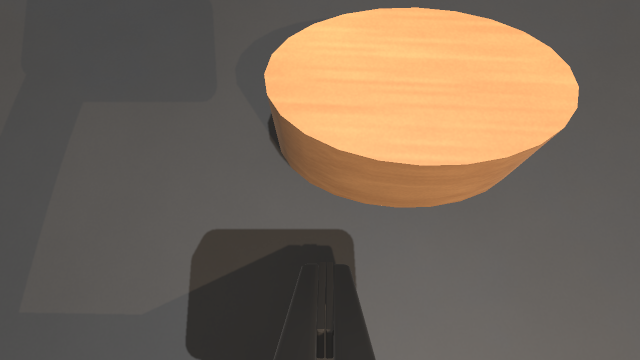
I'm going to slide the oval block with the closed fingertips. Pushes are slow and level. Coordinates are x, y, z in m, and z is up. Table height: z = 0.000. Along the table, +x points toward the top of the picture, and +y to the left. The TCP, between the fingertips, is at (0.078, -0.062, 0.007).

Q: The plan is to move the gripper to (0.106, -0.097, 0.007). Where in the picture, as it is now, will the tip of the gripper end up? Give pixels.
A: (444, 178)

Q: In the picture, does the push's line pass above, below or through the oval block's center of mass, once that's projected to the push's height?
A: Below it

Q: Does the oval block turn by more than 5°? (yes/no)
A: yes
